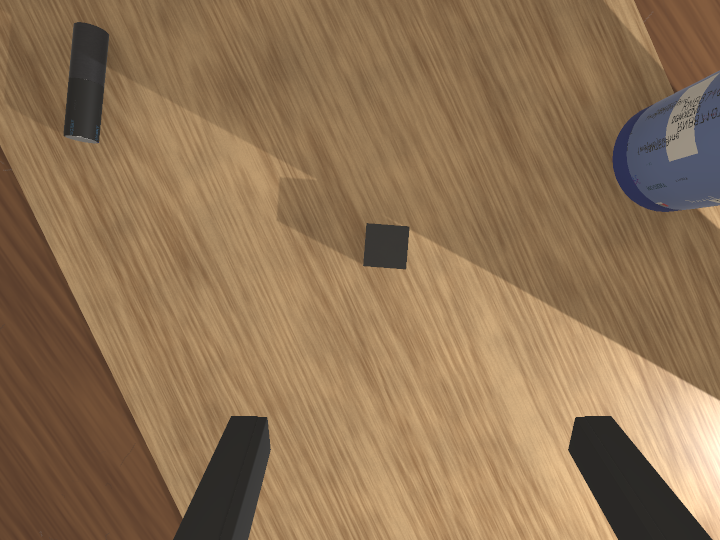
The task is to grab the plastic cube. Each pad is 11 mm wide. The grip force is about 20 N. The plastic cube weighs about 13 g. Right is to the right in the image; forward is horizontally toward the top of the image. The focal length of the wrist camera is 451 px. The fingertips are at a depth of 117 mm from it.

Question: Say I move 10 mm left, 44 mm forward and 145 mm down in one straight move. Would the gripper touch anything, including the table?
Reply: No.

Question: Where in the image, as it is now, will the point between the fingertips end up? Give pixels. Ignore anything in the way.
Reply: (370, 256)

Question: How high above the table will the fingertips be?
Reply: 20 mm

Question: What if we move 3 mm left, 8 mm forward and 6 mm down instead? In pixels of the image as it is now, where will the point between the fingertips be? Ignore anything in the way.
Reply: (407, 396)

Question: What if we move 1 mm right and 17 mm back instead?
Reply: (423, 497)
